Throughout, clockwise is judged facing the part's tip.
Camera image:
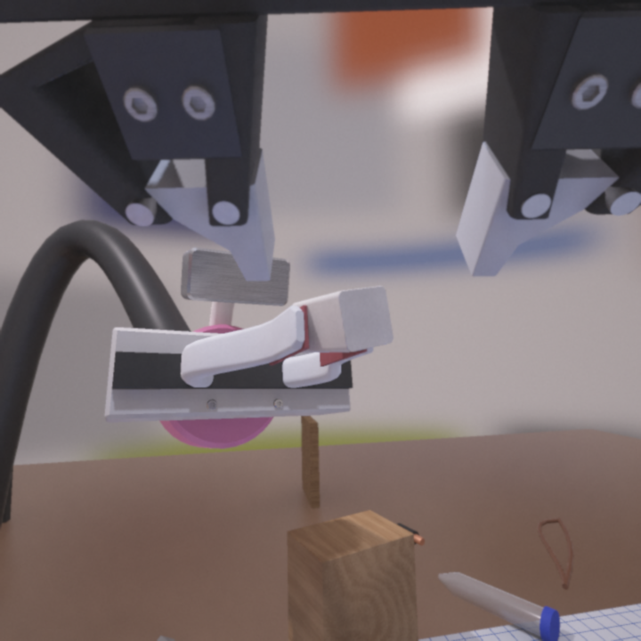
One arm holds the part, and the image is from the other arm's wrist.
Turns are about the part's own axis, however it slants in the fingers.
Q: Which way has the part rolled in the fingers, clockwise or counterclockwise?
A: Counterclockwise
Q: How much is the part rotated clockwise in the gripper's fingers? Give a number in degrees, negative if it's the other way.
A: -13
